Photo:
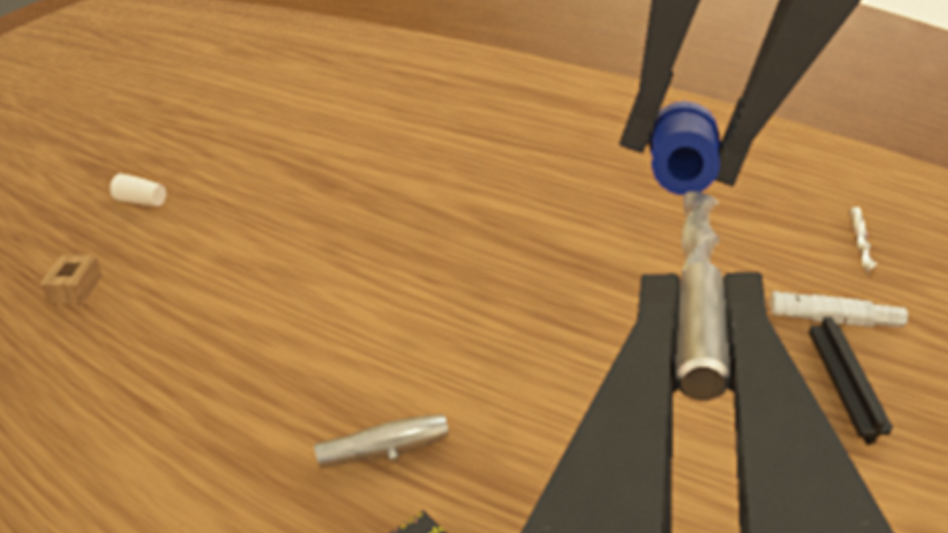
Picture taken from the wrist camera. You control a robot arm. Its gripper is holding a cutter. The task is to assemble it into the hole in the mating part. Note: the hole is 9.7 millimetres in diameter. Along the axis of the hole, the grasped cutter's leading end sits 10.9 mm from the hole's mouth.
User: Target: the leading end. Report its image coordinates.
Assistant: (700, 199)
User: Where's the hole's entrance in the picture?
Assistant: (685, 163)
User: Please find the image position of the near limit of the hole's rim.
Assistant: (684, 146)
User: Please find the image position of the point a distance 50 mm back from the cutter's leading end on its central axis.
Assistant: (701, 300)
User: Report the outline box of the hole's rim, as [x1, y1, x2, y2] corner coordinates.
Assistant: [666, 146, 703, 181]
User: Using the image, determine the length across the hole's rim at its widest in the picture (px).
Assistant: 37 px
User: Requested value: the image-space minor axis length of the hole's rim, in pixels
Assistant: 35 px
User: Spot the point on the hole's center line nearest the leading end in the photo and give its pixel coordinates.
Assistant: (686, 177)
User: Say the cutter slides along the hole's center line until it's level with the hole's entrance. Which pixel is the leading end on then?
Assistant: (698, 185)
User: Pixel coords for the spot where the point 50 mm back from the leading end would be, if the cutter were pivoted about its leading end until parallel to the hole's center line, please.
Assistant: (709, 295)
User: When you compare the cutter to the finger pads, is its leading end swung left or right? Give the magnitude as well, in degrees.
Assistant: 0°
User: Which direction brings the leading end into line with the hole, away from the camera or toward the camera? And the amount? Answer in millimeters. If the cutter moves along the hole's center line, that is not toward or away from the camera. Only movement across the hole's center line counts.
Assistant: Toward, 6.2 mm
